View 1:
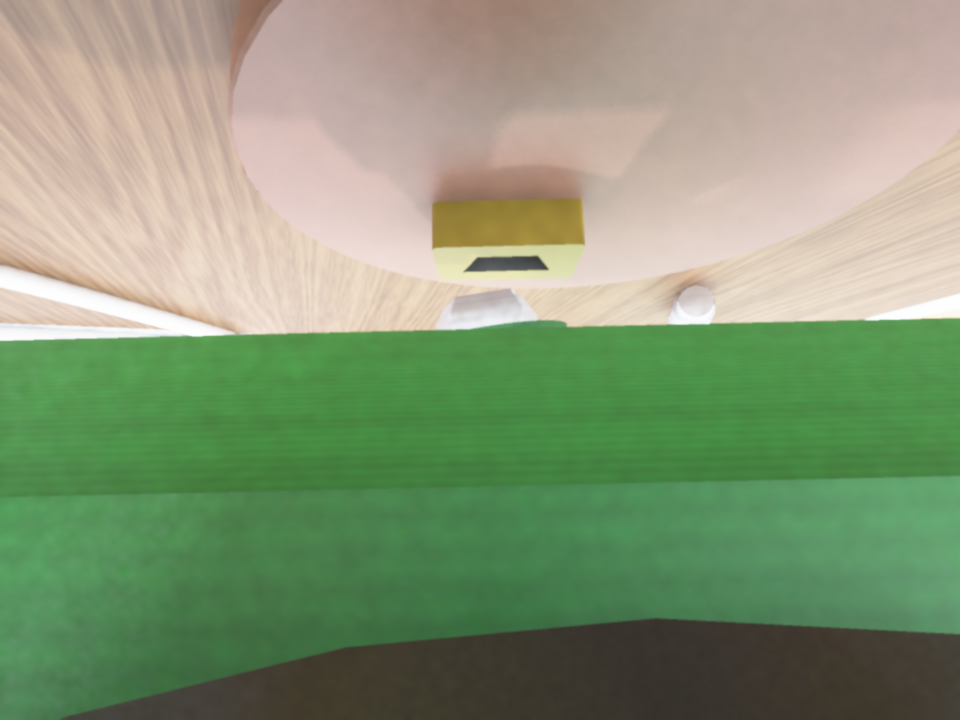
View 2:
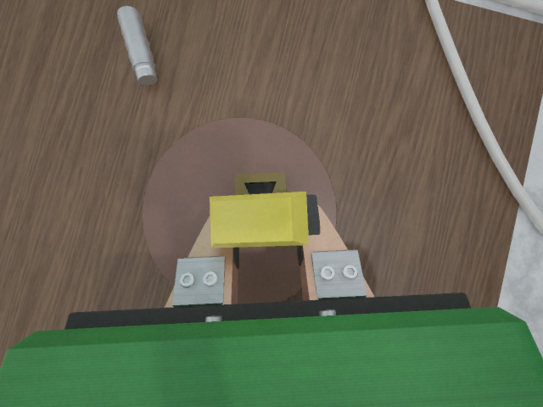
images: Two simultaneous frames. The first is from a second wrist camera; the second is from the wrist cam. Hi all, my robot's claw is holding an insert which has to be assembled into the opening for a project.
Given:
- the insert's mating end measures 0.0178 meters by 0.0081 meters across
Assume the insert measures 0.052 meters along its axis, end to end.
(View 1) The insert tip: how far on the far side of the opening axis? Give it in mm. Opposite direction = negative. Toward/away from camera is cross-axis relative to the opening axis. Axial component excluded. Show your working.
Tip at [482, 298], opening at [506, 264]
Gap along the axis ≈ 11.9 mm
Pushed straight in, it lands at [480, 230]
Its miss has a component of 34.2 px closer to the camera
Scale that way ≈ 2.06 px/mm
Offset = 34.2 / 2.06 = 16.6 mm
Answer: -16.6

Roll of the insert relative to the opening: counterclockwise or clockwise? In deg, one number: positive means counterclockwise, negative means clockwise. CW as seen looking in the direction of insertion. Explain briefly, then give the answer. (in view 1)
Across its tip, its midline runs from [443, 304] to [522, 291]
Matched to the opening, that would run from [443, 304] to [522, 291]
So it's rolled about 0°
Answer: 0

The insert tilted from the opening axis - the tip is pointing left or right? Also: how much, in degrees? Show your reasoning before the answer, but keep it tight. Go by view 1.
Tip at [482, 298]
10 mm back along its center line: [492, 356]
If it were straight, that would be at [483, 357]
The difference has a component of 8.3 px right
At about 6.14 px/mm, that's 8.3 / 6.14 = 1.4 mm
Its tail end leans asin(1.4 / 10) = 8° that way, so its tip points left
Answer: 8° left
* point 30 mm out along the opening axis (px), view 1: [511, 414]
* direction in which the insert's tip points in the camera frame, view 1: [-0.16, -0.97, 0.17]
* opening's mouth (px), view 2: [260, 189]
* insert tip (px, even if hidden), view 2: [271, 218]
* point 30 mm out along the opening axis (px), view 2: [258, 183]
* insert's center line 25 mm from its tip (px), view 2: [264, 219]
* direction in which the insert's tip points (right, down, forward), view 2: [0.12, 0.05, 0.99]
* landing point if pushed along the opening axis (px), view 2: [270, 218]
